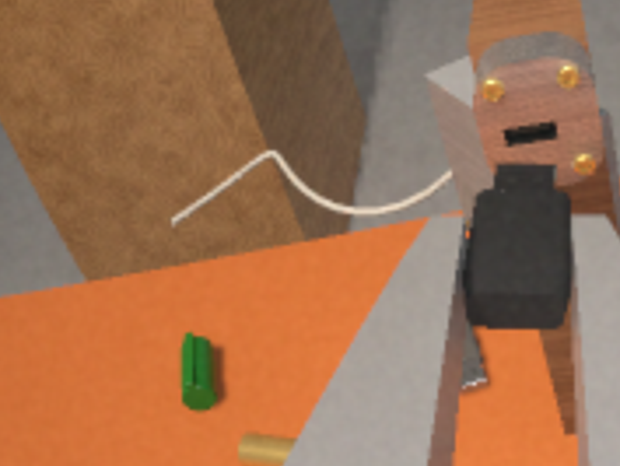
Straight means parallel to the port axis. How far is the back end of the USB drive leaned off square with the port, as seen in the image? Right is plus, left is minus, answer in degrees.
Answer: -3°
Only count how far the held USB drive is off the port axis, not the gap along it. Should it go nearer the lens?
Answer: No
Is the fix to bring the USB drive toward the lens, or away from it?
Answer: Away from the lens, 7 mm.
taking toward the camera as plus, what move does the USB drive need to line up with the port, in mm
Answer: -7 mm
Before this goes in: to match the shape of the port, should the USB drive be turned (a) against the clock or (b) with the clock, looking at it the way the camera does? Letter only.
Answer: a
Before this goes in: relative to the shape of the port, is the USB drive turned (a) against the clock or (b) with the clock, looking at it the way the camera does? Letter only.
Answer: b
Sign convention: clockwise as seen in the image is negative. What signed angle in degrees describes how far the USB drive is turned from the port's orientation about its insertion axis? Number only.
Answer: -10
